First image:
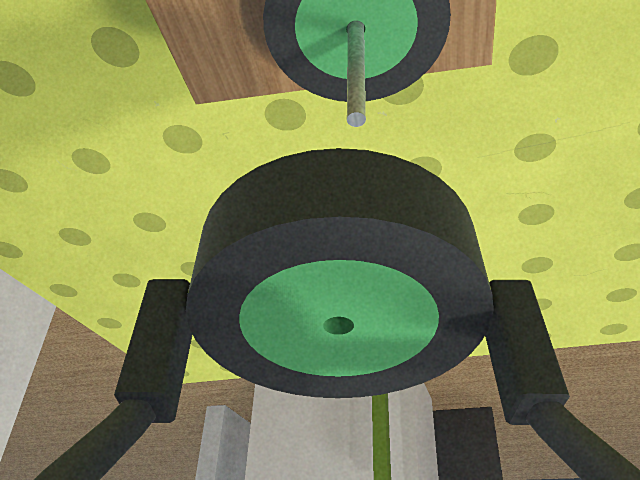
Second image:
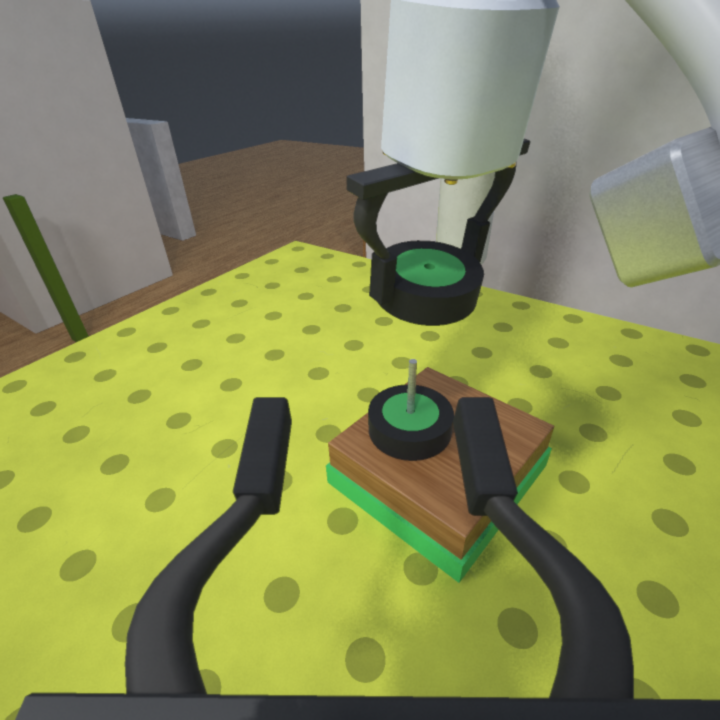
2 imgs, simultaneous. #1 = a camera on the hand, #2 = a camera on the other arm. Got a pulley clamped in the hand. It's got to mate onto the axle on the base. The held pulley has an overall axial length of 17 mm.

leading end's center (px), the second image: (424, 294)
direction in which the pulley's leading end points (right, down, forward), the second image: [-0.03, 0.72, 0.69]

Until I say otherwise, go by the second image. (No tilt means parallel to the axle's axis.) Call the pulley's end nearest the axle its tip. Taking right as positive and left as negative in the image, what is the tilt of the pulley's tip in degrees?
-5°
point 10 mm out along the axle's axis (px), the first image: (356, 148)
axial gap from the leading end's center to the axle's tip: 41.9 mm

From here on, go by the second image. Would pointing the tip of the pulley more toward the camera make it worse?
No

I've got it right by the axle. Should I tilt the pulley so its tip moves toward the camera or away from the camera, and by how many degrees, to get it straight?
Tip toward the camera, 7°
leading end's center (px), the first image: (337, 255)

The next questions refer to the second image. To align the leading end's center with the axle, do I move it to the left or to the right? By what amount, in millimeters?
left, 4.3 mm
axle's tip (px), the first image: (356, 119)
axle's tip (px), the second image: (413, 361)
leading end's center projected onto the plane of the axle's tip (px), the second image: (420, 360)
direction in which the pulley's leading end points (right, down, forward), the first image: [0.01, -0.72, 0.69]
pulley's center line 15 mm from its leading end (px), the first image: (338, 316)
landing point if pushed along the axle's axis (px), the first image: (340, 113)
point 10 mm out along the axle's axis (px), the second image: (413, 346)

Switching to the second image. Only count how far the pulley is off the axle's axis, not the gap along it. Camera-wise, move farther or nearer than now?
Nearer

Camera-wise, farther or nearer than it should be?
Farther
